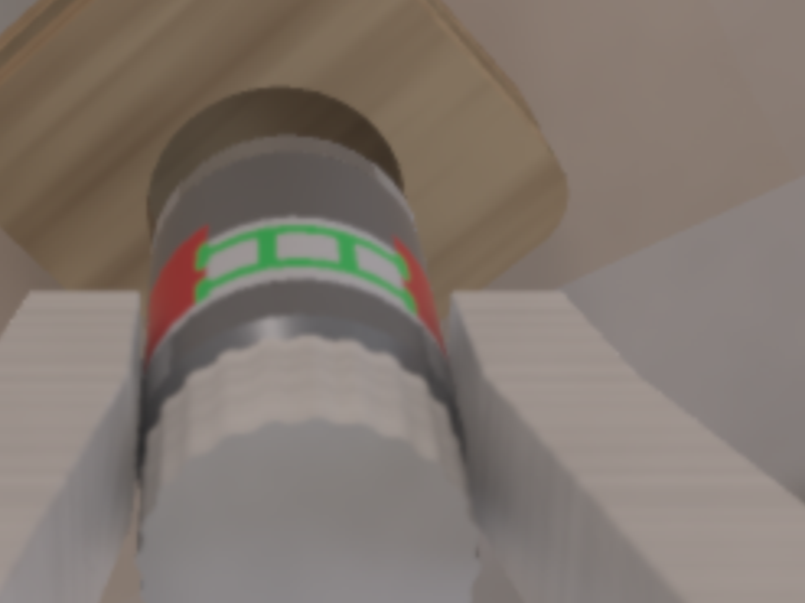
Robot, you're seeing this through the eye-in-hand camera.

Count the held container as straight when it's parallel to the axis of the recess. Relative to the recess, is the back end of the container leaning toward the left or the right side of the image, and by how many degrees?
Toward the left side, 2 degrees
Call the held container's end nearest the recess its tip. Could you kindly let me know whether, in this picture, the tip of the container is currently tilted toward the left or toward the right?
The tip is tilted toward the right.
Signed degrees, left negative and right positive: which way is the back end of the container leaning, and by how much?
-2°
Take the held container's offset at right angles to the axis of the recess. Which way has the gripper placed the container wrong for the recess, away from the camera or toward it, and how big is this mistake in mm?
Toward the camera, 1 mm.
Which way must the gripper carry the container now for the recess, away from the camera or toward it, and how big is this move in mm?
Away from the camera, 1 mm.
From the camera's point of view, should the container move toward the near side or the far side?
Toward the far side.
